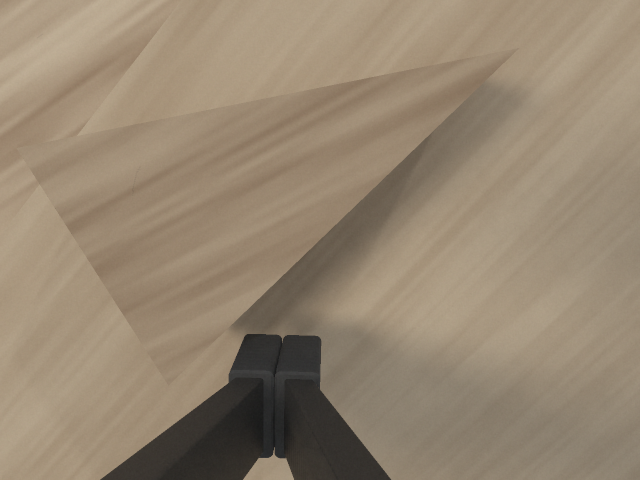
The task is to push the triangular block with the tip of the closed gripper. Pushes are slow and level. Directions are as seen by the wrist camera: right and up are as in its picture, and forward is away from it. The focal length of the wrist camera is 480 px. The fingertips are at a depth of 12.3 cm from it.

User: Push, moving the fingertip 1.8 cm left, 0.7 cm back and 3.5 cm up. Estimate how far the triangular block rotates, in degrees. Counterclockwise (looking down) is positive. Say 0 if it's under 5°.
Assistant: -33

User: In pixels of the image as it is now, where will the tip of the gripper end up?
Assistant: [206, 234]

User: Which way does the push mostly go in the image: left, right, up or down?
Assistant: up

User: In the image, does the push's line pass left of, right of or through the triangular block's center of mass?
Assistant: Left of it
